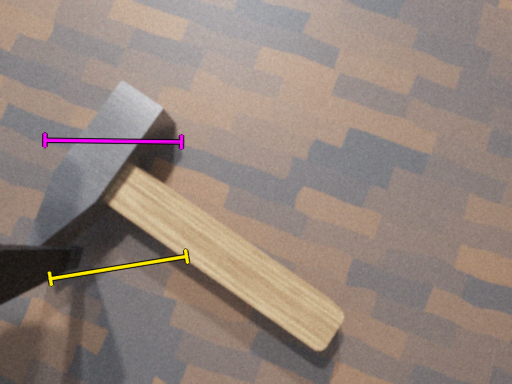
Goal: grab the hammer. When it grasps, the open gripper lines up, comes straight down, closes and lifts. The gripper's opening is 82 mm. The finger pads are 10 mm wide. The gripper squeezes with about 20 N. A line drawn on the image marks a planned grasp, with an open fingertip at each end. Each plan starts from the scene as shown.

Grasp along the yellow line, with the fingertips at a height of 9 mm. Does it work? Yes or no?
No

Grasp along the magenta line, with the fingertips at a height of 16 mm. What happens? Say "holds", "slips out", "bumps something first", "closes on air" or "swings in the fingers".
swings in the fingers
